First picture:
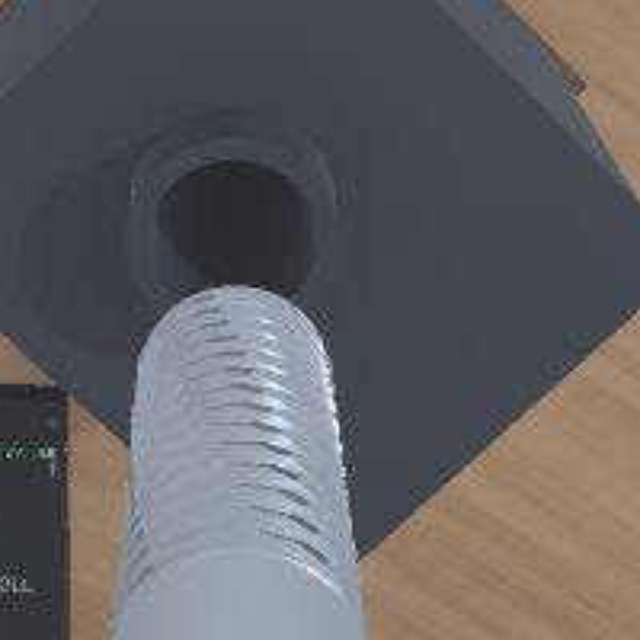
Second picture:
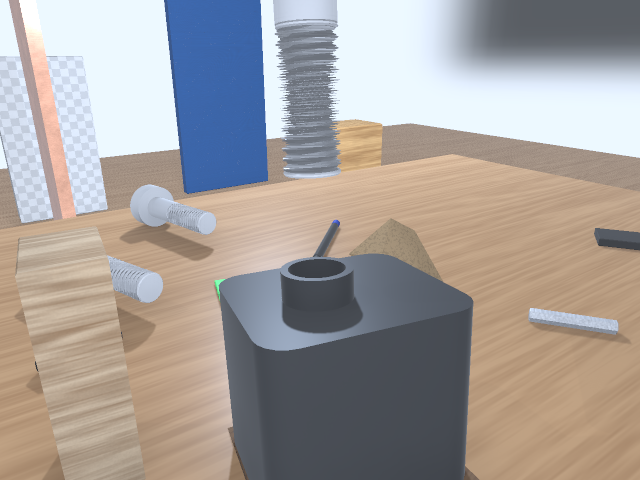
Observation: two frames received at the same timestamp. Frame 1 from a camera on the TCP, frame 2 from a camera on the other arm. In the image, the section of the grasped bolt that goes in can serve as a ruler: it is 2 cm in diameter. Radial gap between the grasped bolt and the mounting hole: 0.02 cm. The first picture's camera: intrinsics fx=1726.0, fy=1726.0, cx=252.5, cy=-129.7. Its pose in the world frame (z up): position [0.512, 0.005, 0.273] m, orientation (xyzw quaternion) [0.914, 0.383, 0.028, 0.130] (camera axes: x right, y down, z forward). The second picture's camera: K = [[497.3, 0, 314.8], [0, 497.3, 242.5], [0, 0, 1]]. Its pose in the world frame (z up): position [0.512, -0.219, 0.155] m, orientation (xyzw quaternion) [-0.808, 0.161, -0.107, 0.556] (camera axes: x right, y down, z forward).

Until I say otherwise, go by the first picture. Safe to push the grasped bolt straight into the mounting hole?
Yes. It's lined up and straight, so push it straight in.
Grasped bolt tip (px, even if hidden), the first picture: (234, 372)
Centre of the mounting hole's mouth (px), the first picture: (233, 240)
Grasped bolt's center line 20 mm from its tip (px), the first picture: (236, 479)
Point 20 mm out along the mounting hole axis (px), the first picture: (234, 314)
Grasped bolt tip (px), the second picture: (312, 174)
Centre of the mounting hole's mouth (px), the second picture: (316, 268)
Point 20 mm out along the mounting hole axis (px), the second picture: (314, 212)
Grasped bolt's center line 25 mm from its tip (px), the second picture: (309, 96)
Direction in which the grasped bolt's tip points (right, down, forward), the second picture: [0.04, 0.96, 0.28]
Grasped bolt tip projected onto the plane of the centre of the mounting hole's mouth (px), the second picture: (316, 268)
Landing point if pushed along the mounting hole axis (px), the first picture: (233, 239)
